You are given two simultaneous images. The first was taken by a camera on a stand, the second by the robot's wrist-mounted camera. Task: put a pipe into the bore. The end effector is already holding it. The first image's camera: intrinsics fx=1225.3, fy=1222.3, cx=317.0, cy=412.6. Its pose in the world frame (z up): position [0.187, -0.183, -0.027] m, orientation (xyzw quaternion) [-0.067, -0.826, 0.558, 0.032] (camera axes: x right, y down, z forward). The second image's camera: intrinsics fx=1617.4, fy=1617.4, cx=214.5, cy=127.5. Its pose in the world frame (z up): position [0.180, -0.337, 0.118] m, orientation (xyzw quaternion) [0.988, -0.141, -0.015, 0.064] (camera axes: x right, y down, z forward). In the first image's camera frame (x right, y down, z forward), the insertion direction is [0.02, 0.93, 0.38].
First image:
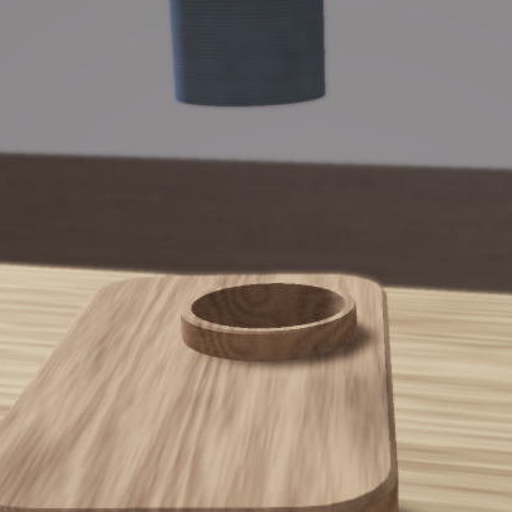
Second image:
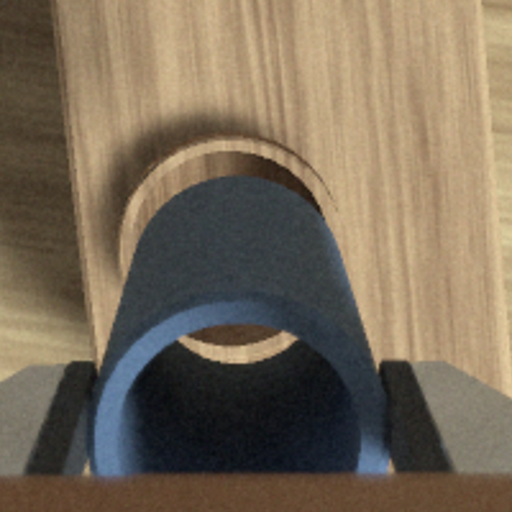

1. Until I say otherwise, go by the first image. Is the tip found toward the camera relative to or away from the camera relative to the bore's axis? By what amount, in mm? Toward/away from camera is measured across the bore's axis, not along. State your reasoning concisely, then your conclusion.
Tip at (250, 96), bore at (268, 304)
Gap along the axis ≈ 34.4 mm
Pushed straight in, it lands at (259, 311)
Its miss has a component of 6.2 px toward the camera
Scale that way ≈ 1.78 px/mm
Offset = 6.2 / 1.78 = 3.5 mm
So: 3.5 mm toward

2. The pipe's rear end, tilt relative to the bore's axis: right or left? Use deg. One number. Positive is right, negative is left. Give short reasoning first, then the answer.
Tip at (250, 96)
10 mm back along its center line: (247, 27)
If it were straight, that would be at (247, 27)
The difference has a component of 0.0 px left
At about 6.69 px/mm, that's 0.0 / 6.69 = 0.0 mm
Its rear end leans asin(0.0 / 10) = 0° that way
So: 0

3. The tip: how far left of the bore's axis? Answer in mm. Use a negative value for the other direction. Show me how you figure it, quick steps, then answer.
Tip at (250, 96), bore at (268, 304)
Gap along the axis ≈ 34.4 mm
Pushed straight in, it lands at (259, 311)
Its miss has a component of 9.3 px left
Scale that way ≈ 6.08 px/mm
Offset = 9.3 / 6.08 = 1.5 mm
So: 1.5
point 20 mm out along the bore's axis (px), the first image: (263, 184)
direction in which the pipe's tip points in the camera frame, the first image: [0.02, 0.93, 0.38]
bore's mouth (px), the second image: (229, 249)
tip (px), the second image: (237, 281)
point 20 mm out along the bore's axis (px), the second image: (229, 284)
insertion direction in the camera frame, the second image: [0.01, -0.13, 0.99]
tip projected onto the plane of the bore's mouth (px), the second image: (236, 221)
